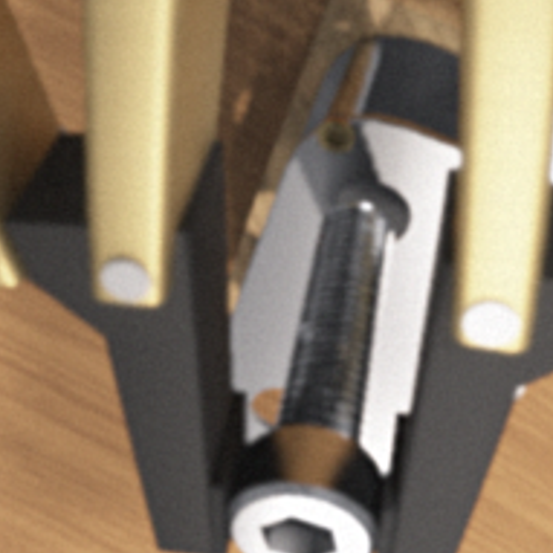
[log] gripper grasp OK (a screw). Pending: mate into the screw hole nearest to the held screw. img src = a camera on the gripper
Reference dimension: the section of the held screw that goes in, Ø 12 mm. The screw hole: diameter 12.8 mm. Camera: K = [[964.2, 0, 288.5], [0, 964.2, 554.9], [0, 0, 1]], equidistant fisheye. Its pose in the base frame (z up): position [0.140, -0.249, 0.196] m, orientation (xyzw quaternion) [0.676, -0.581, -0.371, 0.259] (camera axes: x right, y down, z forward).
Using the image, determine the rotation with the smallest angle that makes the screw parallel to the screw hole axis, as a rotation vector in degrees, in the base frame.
[-3, 3, 0]

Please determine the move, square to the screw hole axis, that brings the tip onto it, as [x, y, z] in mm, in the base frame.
[1.7, -2.1, 0.0]

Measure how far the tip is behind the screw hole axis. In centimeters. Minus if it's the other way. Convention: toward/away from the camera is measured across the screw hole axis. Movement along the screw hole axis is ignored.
0.2

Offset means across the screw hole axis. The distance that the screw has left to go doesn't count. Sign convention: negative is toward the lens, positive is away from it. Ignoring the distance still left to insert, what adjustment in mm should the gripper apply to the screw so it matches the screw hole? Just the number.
-2

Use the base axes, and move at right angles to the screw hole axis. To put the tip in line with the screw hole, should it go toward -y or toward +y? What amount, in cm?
-y, 0.2 cm

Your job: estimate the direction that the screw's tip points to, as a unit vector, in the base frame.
[0.06, 0.05, -1.00]

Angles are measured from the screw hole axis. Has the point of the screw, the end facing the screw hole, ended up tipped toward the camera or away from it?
Toward the camera

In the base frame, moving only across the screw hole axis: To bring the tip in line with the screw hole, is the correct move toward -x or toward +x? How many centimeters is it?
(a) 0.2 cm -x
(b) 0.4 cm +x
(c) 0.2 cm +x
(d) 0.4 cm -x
c
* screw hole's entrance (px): (373, 214)
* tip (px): (356, 229)
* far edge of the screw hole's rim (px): (364, 244)
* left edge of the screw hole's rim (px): (335, 203)
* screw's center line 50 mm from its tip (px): (313, 465)
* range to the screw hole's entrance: 16.0 cm
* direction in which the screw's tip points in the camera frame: [0.16, -0.82, 0.55]
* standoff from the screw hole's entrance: 0.3 cm
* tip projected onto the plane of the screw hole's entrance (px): (359, 220)
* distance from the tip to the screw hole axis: 0.3 cm
